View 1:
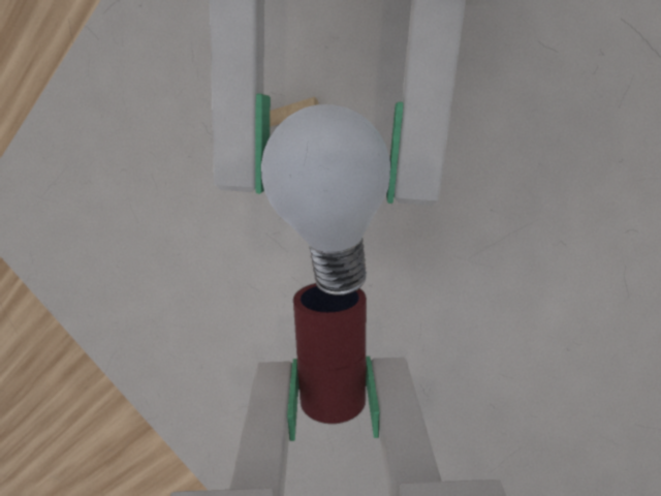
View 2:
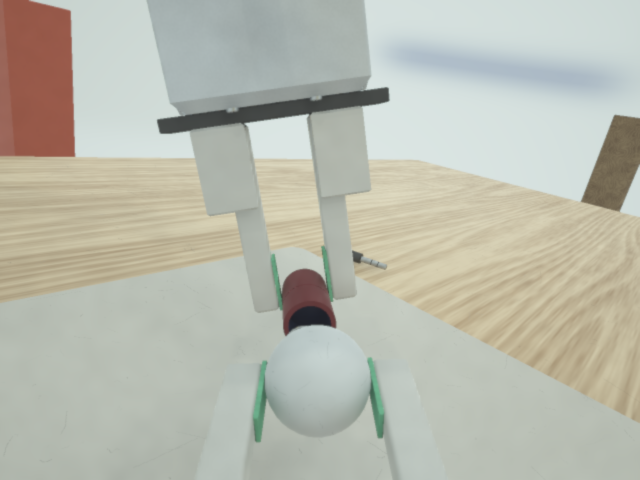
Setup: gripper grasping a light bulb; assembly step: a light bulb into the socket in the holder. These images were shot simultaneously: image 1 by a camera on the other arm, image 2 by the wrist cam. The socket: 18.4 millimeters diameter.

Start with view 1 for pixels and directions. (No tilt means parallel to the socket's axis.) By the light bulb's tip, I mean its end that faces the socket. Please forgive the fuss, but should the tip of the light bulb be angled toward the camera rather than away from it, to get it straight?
Yes
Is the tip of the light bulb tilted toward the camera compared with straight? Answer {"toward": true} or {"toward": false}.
{"toward": false}
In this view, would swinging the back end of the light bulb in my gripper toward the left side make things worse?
Yes
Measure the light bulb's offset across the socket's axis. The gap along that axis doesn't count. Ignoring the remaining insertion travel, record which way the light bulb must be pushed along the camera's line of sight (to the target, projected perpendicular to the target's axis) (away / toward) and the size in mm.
Toward, 7 mm
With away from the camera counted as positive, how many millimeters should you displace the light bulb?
-7 mm
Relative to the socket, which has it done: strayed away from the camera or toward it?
away
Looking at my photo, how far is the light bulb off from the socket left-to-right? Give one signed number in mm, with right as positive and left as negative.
+4 mm
